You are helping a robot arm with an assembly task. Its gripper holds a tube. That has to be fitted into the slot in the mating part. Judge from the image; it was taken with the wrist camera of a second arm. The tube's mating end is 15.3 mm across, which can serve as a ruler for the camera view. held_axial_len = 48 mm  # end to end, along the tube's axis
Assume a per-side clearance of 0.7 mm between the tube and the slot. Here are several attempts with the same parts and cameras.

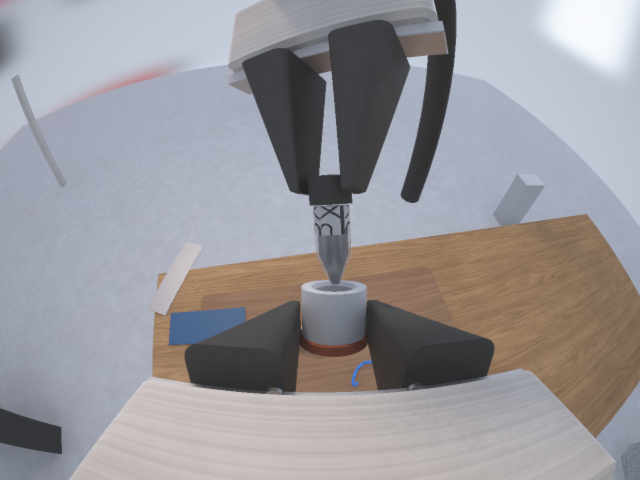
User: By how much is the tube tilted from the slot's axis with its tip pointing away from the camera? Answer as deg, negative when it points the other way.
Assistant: 5

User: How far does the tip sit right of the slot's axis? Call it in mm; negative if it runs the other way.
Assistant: 0.6

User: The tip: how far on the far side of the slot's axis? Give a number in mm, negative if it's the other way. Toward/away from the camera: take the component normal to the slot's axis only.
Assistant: 1.7

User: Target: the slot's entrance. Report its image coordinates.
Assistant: [334, 286]

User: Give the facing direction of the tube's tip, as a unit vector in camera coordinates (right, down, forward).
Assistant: [0.06, 0.98, 0.17]

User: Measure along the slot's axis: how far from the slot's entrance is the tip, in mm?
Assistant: 0.3 mm

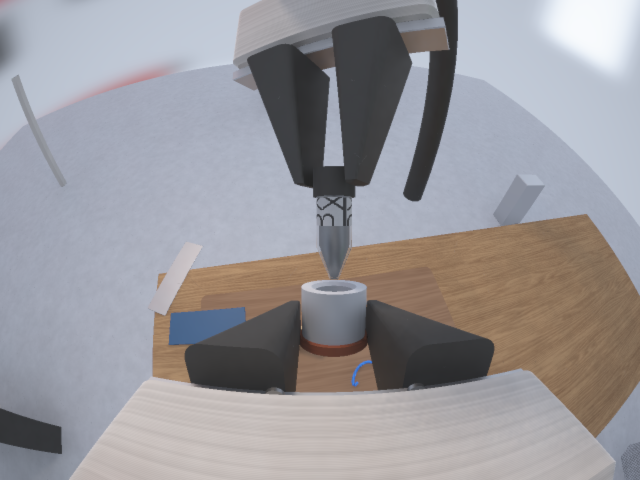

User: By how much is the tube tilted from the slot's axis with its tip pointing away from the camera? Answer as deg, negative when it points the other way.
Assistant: 0

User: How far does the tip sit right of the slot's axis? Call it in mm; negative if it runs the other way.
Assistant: 0.0

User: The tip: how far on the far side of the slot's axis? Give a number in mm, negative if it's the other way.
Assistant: 0.0

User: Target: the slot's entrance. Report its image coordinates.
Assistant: [334, 286]

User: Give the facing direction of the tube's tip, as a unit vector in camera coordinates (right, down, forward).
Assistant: [0.00, 1.00, 0.09]

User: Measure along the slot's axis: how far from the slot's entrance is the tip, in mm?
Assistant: 3.4 mm

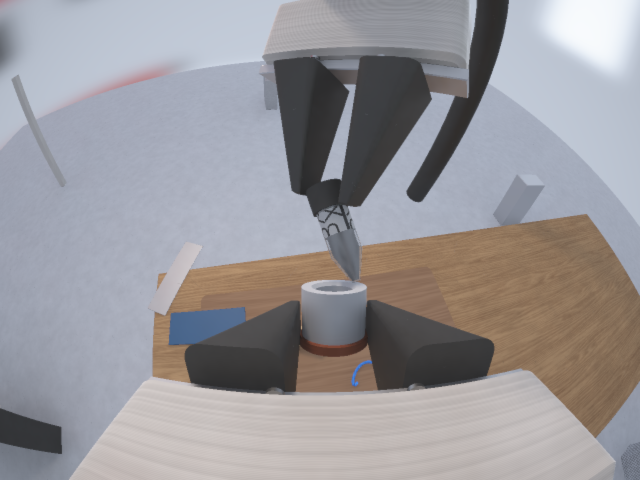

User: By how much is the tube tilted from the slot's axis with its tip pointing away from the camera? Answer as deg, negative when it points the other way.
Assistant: -10

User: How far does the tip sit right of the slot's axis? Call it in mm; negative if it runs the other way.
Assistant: 10.0

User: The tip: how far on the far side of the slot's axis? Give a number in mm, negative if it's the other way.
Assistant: 6.4

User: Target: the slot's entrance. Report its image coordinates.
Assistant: [334, 286]

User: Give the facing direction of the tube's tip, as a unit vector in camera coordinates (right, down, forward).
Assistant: [0.31, 0.94, -0.11]

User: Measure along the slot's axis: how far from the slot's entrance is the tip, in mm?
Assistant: 0.9 mm

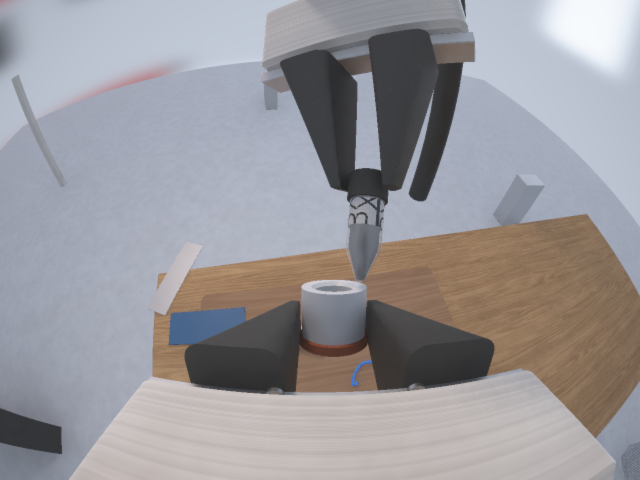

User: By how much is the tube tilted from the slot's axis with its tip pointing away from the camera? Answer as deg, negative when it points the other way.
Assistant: -14

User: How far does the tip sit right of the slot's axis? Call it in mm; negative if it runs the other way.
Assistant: 11.2

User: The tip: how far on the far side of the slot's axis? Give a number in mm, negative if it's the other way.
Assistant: -4.5

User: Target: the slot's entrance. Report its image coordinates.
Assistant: [334, 286]

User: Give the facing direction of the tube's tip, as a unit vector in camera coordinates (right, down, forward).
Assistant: [-0.12, 0.98, -0.14]

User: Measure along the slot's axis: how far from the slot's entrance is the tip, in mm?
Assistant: 3.2 mm

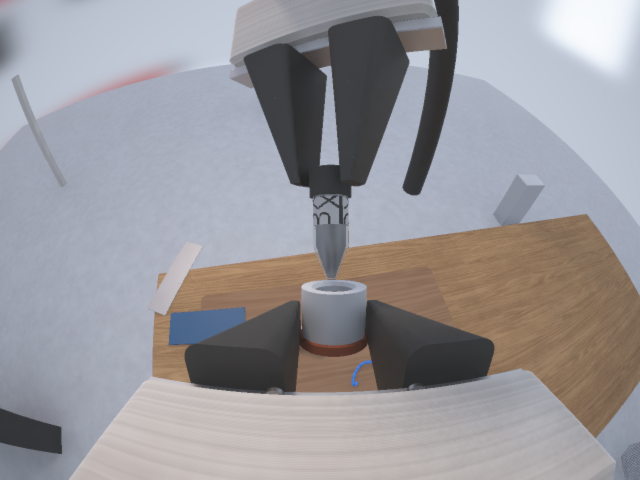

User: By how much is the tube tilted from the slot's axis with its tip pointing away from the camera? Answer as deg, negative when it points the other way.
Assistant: -5

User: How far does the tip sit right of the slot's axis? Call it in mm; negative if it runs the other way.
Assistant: -1.2

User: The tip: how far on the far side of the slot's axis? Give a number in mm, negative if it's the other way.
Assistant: -2.6

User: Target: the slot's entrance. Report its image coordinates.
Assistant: [334, 286]

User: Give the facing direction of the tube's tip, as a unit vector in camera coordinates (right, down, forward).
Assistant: [0.01, 1.00, 0.01]

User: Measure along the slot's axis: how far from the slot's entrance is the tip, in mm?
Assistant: 3.5 mm

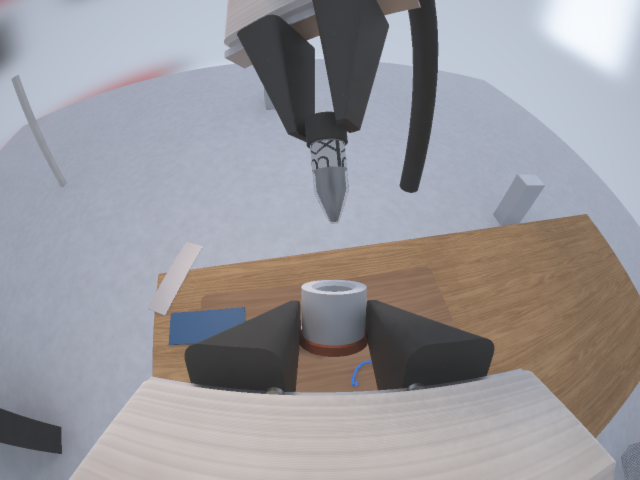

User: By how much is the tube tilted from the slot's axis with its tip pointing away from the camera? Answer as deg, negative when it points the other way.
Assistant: -2

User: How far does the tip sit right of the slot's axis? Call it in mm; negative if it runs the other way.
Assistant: 0.0

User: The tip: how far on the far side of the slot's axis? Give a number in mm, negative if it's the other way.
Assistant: -0.1

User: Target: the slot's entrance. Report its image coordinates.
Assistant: [334, 286]

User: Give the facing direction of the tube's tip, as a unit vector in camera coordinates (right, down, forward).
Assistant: [0.08, 1.00, 0.05]

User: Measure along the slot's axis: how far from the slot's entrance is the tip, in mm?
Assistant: 27.5 mm
